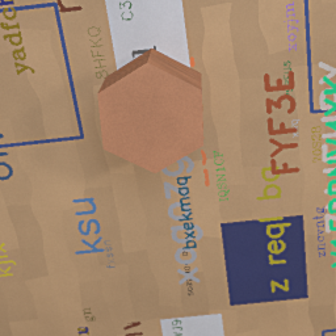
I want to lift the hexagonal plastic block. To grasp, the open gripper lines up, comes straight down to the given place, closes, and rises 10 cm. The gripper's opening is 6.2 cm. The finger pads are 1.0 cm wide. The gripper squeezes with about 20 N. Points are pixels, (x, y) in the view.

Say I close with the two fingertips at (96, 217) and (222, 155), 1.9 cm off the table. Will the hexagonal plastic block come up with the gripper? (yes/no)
no
